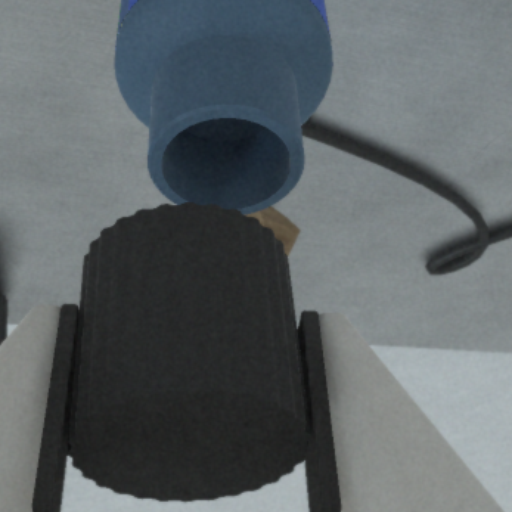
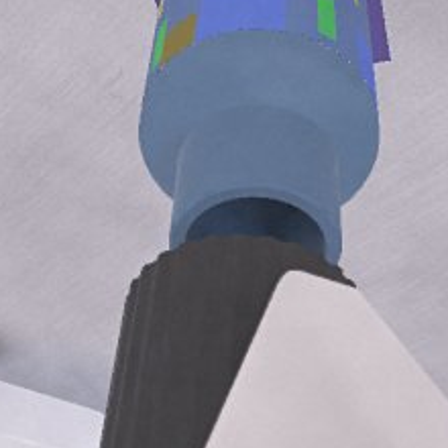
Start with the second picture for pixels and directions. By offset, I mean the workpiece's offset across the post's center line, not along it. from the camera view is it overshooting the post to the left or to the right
to the left
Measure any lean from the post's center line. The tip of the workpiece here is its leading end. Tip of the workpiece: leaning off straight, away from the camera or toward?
Toward
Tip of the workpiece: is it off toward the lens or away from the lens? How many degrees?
Toward the lens, 2°
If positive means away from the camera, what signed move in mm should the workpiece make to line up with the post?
+7 mm
